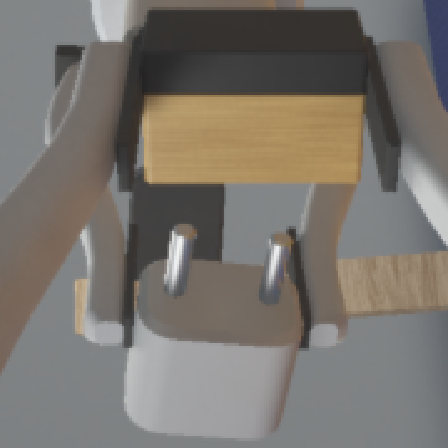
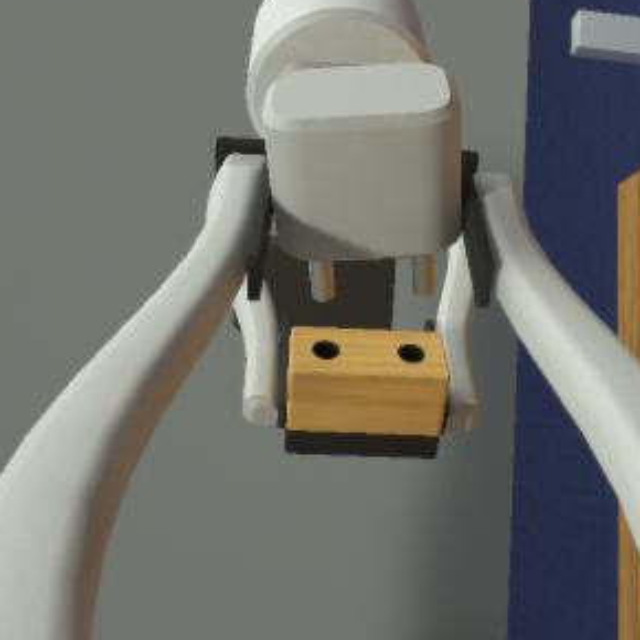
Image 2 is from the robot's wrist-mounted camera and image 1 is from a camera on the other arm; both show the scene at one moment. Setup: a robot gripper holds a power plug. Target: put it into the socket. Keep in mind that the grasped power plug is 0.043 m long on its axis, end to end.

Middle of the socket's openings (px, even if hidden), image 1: [251, 157]
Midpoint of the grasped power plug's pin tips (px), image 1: [233, 233]
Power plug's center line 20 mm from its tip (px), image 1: [218, 312]
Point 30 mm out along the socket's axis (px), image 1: [249, 298]
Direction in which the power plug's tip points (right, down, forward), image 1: [0.15, -0.90, -0.41]
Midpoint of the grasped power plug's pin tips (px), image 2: [373, 294]
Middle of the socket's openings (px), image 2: [368, 351]
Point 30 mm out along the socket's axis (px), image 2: [382, 238]
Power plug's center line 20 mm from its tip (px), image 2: [367, 205]
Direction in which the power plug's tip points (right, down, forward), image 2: [0.07, 0.89, 0.44]
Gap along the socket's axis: 28.3 mm
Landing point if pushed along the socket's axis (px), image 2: [360, 405]
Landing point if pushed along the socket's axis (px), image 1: [234, 107]
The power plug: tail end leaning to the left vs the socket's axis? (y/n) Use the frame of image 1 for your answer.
Yes
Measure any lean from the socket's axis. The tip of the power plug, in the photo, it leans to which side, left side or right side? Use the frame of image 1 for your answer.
right
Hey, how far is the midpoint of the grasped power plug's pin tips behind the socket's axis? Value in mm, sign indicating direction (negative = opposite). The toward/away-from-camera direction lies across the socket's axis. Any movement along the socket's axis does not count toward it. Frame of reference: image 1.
16.1
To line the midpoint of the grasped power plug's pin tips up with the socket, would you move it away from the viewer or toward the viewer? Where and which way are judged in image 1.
Toward
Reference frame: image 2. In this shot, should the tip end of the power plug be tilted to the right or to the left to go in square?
It should be tilted to the left.
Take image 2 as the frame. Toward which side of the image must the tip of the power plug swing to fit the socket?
Left
